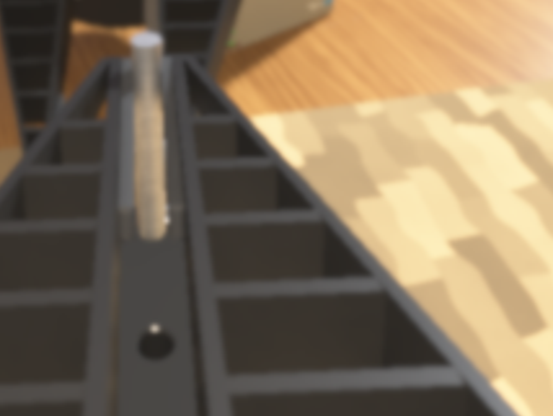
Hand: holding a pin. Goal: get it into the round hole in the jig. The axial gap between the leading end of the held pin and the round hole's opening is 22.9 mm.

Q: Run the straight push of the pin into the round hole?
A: Yes. It's lined up and straight, so slide it straight in.

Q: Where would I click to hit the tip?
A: (151, 237)

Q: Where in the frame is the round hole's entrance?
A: (155, 343)

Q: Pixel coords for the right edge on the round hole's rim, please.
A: (173, 342)

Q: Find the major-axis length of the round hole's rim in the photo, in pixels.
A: 36 px

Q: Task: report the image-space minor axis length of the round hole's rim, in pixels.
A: 29 px

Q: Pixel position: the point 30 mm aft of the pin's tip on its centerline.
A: (147, 84)

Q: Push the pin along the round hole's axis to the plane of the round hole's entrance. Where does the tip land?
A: (156, 344)
